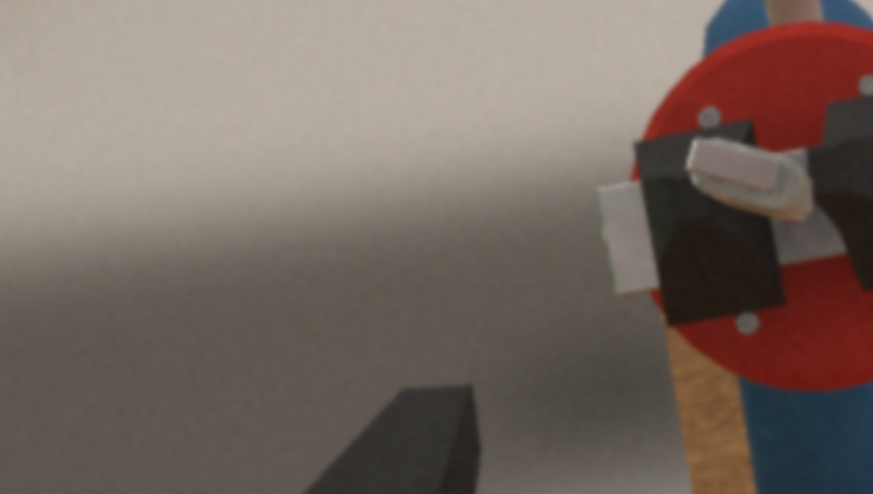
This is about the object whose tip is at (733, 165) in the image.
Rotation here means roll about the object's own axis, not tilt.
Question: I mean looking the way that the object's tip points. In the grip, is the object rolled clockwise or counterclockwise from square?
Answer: Counterclockwise
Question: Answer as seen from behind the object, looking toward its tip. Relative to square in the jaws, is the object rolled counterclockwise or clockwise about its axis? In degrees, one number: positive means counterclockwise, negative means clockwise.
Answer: 26
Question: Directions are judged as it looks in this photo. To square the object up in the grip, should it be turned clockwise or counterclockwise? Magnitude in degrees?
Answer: Counterclockwise, 26°
